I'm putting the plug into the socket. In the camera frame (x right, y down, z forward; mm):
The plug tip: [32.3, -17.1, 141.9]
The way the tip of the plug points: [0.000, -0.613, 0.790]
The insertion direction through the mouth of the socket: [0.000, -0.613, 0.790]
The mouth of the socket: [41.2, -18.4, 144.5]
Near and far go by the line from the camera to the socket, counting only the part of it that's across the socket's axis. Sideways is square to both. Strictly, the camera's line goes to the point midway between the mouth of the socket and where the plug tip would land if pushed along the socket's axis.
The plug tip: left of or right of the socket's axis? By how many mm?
8 mm left
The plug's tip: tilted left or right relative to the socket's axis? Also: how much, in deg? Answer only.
0°
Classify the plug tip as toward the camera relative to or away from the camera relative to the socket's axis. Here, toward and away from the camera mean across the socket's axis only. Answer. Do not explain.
toward
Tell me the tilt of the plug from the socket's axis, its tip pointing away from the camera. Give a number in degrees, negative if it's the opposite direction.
0
